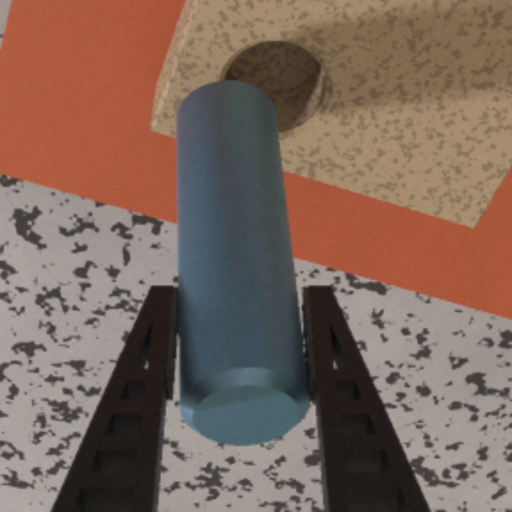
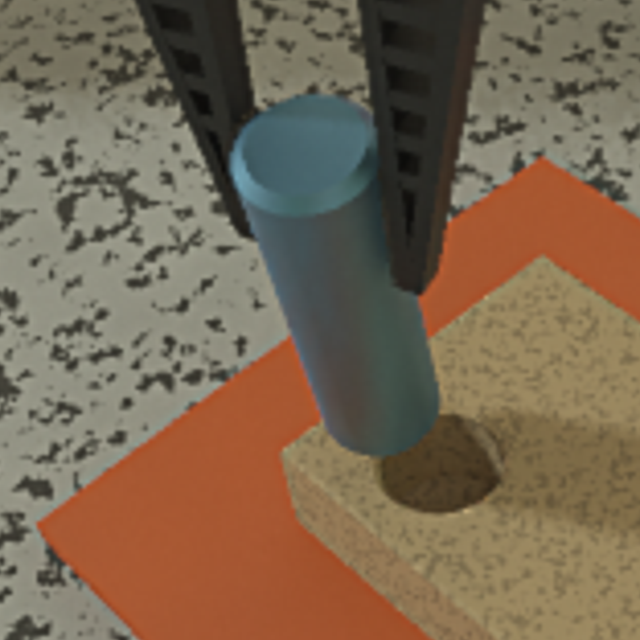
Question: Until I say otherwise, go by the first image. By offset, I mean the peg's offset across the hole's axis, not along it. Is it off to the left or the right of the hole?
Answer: left
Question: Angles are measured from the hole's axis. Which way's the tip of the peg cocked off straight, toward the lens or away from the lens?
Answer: Toward
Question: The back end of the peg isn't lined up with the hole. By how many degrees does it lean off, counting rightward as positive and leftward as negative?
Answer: +3°
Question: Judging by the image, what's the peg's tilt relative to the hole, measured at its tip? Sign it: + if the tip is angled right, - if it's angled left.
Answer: -3°
